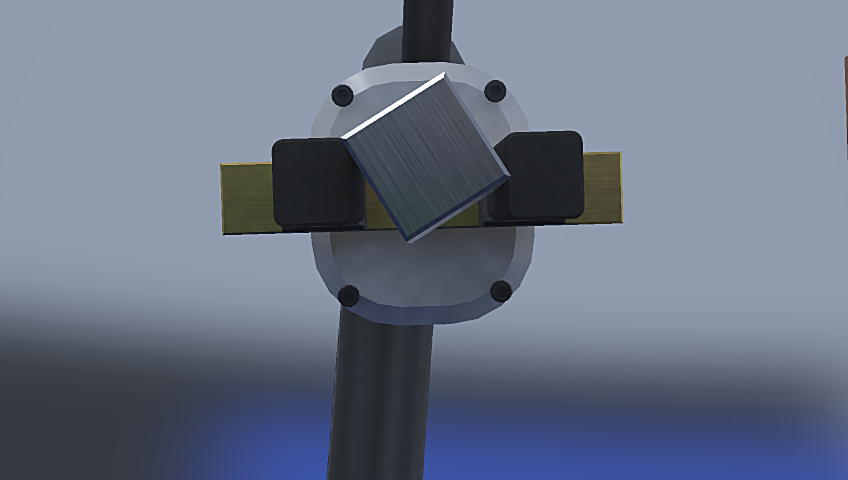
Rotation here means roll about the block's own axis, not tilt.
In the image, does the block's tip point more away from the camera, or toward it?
Toward
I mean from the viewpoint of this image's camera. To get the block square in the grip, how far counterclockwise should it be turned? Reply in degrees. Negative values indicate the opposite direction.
-31
